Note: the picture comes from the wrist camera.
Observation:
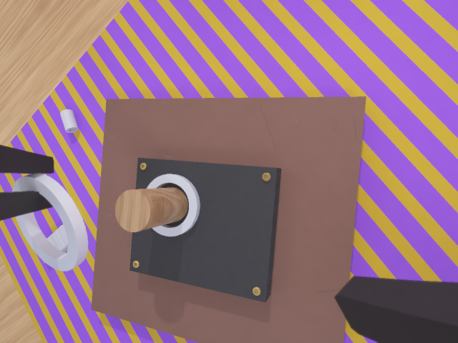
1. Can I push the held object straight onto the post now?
Not yet. Tilt the held object's rear end 17 degrees up in the image and 13 degrees towards the camera, pivoting on its leading end. Shift the held object 4 mm towards the camera. Then push it straight on.
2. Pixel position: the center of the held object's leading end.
(54, 220)
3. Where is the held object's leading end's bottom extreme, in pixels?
(74, 264)
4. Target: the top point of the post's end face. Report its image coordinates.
(129, 189)
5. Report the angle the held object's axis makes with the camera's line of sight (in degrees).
65 degrees
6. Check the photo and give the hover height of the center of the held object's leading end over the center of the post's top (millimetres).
41 mm
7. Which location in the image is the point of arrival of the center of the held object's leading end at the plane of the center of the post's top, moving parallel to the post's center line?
(125, 210)
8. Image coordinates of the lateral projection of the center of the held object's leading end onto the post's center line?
(62, 221)
